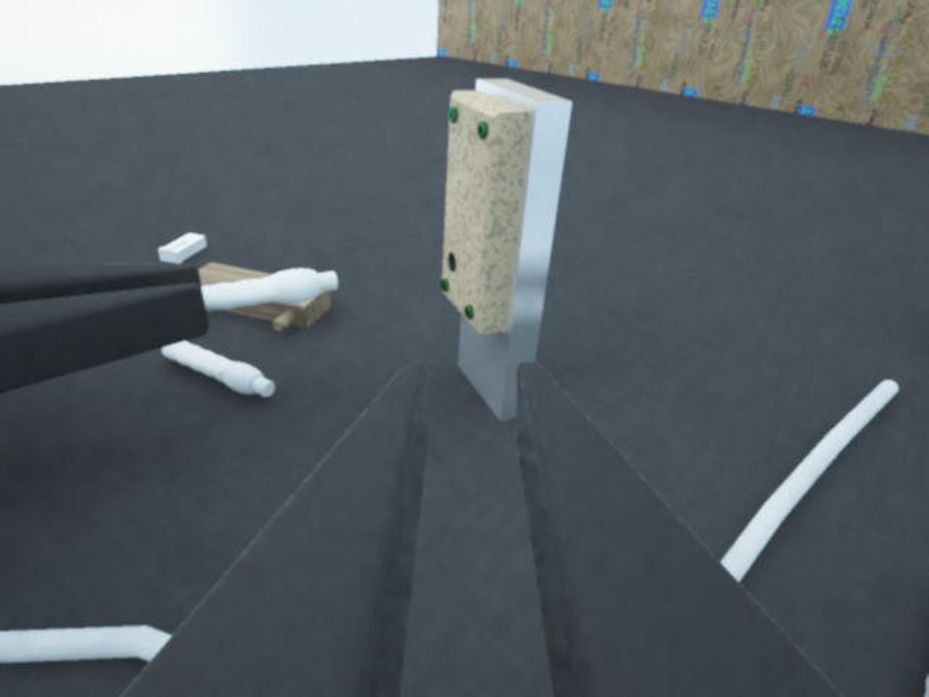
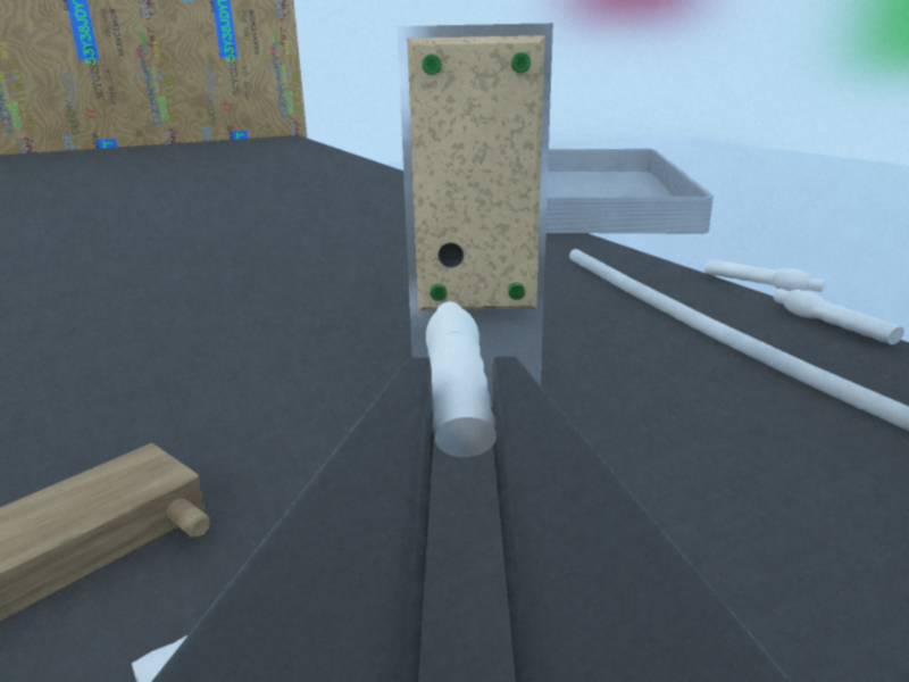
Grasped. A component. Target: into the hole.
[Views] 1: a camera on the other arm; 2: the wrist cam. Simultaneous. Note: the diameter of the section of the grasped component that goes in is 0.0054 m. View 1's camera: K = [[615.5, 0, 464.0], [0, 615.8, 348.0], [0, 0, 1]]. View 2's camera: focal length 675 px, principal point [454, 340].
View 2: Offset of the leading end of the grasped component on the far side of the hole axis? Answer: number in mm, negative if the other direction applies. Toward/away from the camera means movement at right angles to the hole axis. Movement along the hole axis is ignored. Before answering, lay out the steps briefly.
View 2: leading end at [449, 314], hole at [450, 255]
View 1: leading end at [335, 280], hole at [452, 262]
Let g be the gap along the axis, d the offset away from view 2's camera, and s the offset to the right in view 2
s ≈ 0.1 mm
In view 2 it looks 11.7 mm out along the axis: 0.27 g + 0.96 d = 11.7
In view 1 it looks 35.4 mm out along the axis: 0.93 g + 0.18 d - 0.33 s = 35.4
Solving: g = 37.8 mm, d = 1.6 mm
=> 1.6
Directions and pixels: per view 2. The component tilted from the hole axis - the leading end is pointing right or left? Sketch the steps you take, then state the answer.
Leading end at [449, 314]
30 mm back along its center line: [458, 380]
If it were straight, that would be at [447, 380]
The difference has a component of 10.7 px right
At about 6.28 px/mm, that's 10.7 / 6.28 = 1.7 mm
Its rear end leans asin(1.7 / 30) = 3° that way, so its leading end points left
=> Left
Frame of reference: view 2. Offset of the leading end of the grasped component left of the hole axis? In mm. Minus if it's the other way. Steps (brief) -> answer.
Leading end at [449, 314], hole at [450, 255]
Gap along the axis ≈ 37.9 mm
Pushed straight in, it lands at [451, 260]
Its miss has a component of 0.3 px right
Scale that way ≈ 3.98 px/mm
Offset = 0.3 / 3.98 = 0.1 mm
=> -0.1
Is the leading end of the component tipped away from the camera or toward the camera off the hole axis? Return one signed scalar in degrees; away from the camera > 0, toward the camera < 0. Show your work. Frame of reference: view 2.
If it were straight, the component would be seen about 21° from end-on
It's seen about 21° from end-on
Its rear end leans 21 - 21 = 0°
=> 0
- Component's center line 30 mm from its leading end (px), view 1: [230, 295]
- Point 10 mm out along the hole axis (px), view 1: [422, 265]
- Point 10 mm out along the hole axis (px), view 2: [450, 266]
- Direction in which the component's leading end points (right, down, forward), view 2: [-0.05, -0.39, 0.92]
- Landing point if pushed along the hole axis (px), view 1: [451, 266]
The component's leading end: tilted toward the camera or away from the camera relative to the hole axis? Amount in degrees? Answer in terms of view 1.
Away, 3°
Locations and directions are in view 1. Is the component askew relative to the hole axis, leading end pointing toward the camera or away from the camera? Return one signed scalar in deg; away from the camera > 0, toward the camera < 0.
3
